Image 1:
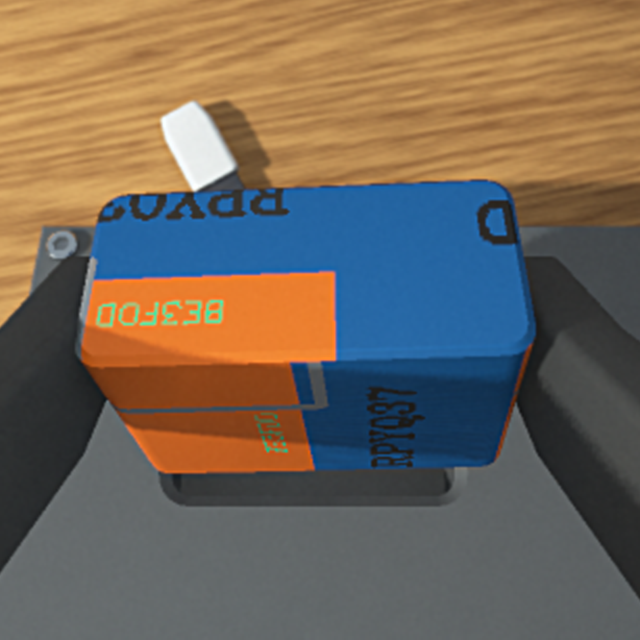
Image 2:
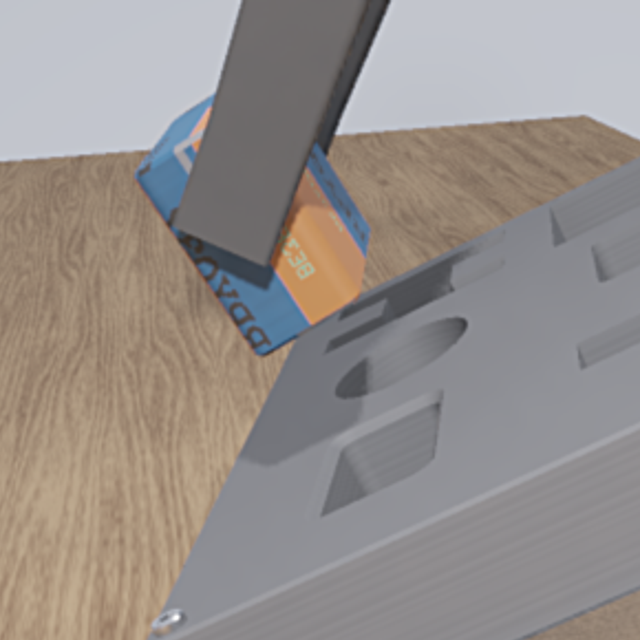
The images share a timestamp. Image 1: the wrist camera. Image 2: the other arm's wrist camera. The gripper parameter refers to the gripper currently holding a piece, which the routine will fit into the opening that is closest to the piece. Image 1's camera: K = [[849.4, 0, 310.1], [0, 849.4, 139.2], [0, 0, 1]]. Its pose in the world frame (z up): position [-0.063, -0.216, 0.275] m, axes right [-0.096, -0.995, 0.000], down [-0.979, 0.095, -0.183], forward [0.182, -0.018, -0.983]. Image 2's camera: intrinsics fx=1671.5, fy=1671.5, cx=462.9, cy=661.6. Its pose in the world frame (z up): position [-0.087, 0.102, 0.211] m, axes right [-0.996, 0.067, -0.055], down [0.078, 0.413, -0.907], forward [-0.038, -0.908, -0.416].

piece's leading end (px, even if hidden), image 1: (323, 394)
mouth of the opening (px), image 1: (313, 426)
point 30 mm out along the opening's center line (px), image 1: (313, 372)
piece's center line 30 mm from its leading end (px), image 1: (307, 297)
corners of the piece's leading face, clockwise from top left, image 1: (170, 334), (479, 324), (496, 461), (154, 469)
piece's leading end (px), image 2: (318, 292)
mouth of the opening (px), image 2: (377, 450)
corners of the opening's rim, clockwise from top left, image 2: (337, 437), (436, 390), (424, 466), (311, 518)
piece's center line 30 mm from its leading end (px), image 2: (227, 153)
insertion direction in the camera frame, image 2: [0.44, 0.82, 0.36]
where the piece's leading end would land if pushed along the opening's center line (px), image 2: (395, 440)
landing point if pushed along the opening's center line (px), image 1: (321, 448)
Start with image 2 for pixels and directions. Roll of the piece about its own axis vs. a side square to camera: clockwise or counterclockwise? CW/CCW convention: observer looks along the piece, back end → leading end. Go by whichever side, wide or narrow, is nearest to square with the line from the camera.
clockwise
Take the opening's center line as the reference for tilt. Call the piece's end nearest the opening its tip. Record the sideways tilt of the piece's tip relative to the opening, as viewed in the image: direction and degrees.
Right, 6°
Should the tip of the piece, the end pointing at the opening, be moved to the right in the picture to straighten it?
No
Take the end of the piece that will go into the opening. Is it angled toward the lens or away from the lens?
Away from the lens
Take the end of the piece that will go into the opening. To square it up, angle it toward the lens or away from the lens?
Toward the lens
